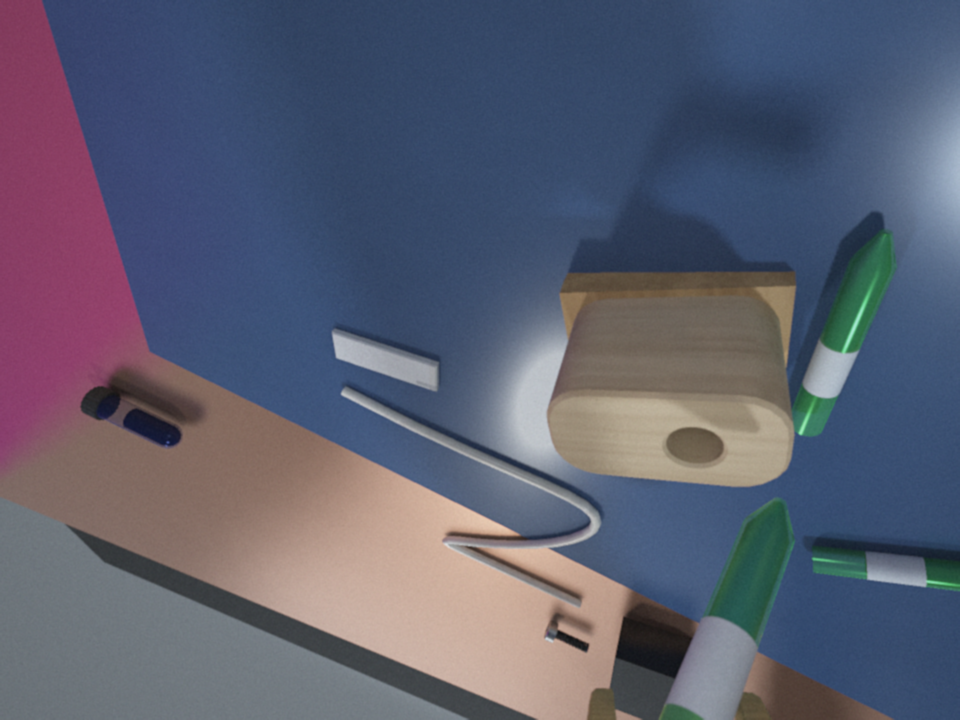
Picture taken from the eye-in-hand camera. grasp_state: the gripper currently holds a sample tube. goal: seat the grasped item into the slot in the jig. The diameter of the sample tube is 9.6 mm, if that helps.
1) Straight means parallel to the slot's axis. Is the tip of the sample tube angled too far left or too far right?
Too far right
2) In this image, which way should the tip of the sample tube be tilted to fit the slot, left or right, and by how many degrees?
Left, 18 degrees
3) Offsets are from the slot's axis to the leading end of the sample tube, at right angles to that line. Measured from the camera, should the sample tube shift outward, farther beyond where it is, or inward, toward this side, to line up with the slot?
Outward
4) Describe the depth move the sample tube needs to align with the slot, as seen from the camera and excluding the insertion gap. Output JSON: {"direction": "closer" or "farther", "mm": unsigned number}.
{"direction": "farther", "mm": 1}
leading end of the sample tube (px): (779, 501)
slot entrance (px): (694, 448)
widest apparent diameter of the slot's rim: 59 px
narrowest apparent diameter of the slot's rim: 36 px
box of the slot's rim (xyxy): [665, 429, 724, 466]
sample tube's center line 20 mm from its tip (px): (750, 577)
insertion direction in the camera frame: [0.30, -0.64, 0.71]
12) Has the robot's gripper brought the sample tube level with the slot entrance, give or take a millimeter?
no
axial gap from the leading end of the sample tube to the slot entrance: 14 mm
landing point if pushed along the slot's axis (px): (774, 449)
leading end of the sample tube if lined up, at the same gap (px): (692, 497)
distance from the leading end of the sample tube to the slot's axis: 17 mm
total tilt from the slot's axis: 19 degrees
